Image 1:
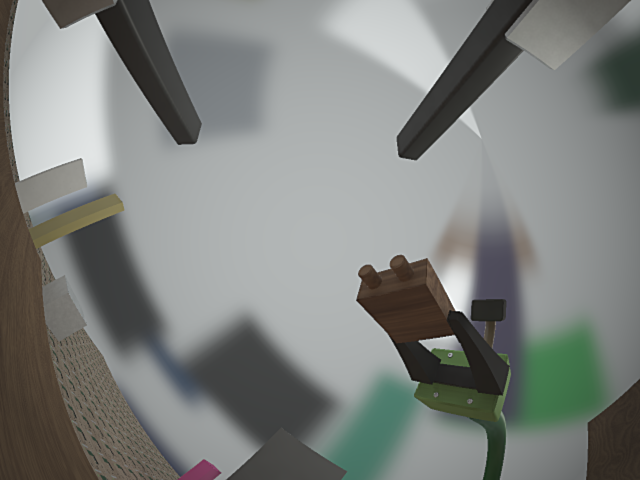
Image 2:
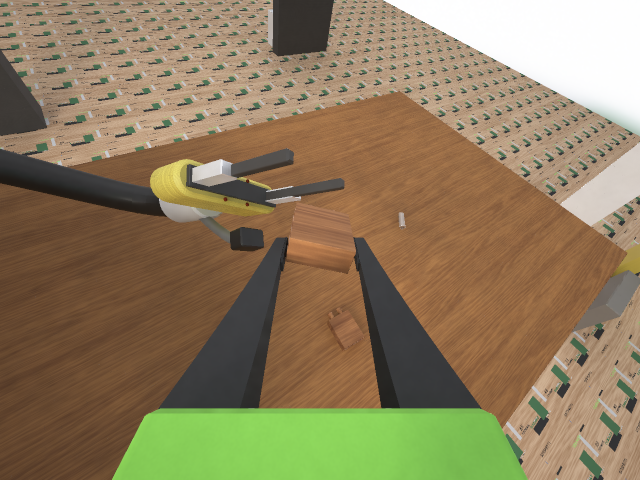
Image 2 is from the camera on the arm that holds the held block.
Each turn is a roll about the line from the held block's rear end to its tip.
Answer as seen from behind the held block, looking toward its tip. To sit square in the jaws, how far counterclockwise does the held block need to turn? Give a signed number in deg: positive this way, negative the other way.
14
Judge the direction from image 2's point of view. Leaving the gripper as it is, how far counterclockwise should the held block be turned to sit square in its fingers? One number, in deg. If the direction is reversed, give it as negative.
14
